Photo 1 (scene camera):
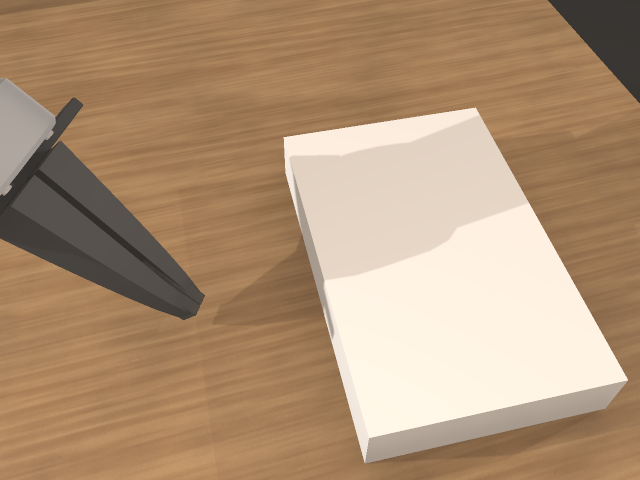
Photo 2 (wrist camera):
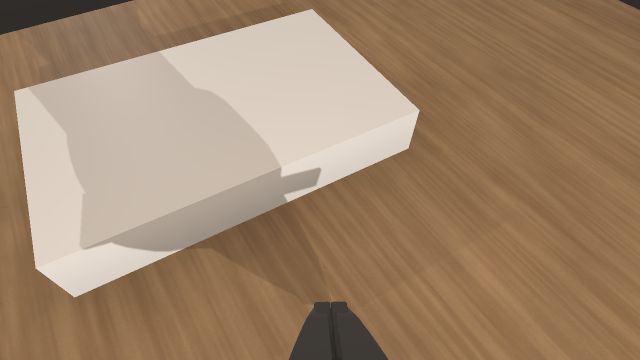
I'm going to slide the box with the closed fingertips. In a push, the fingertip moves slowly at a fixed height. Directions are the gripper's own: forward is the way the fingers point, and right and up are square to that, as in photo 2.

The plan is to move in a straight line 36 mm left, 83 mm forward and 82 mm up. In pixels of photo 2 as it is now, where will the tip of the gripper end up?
(263, 120)

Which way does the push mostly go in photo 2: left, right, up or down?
up

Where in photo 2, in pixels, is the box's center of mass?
(219, 120)

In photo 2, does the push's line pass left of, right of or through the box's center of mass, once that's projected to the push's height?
Right of it

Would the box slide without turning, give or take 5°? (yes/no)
no
